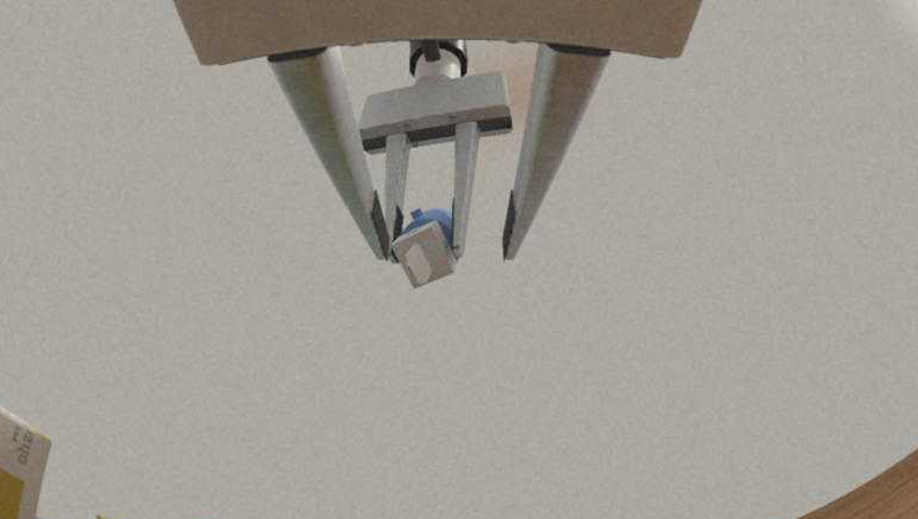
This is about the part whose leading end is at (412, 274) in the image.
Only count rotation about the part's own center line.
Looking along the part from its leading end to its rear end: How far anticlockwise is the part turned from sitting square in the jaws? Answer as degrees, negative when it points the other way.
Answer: 17

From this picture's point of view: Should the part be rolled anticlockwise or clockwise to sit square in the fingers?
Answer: Clockwise

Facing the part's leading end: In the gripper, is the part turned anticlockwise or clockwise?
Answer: Anticlockwise
